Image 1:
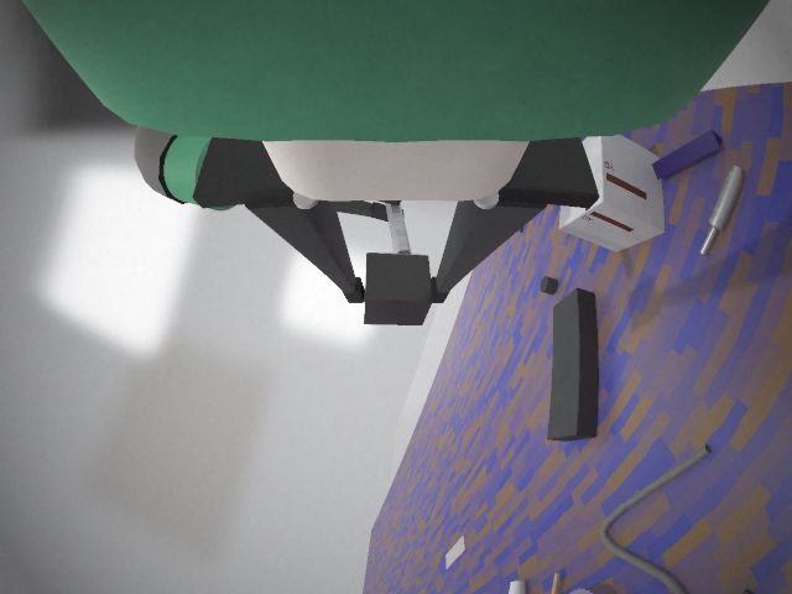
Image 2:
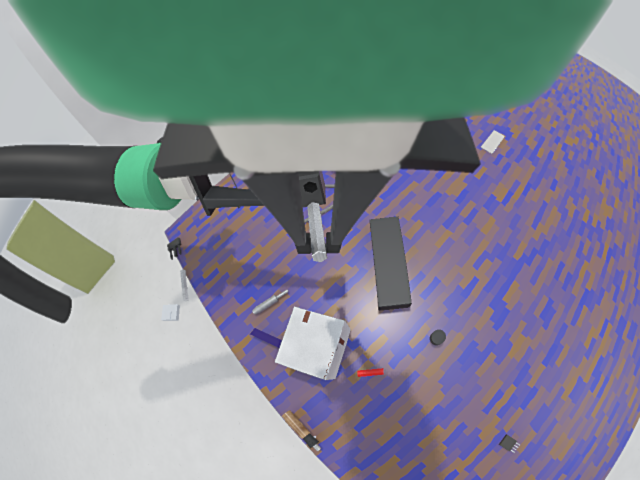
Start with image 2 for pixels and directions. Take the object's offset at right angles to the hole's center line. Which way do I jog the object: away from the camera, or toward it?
toward

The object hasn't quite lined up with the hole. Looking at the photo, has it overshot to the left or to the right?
It has overshot to the right.

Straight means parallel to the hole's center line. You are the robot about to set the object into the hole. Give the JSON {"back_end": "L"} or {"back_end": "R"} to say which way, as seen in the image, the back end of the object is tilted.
{"back_end": "R"}

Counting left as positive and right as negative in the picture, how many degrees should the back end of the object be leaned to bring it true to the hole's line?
4°

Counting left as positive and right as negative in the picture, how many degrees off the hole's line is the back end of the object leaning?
-4°

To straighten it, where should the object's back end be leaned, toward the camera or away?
It should be leaned away from the camera.

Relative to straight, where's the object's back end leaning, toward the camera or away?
It's leaning toward the camera.

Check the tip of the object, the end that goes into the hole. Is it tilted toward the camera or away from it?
Away from it
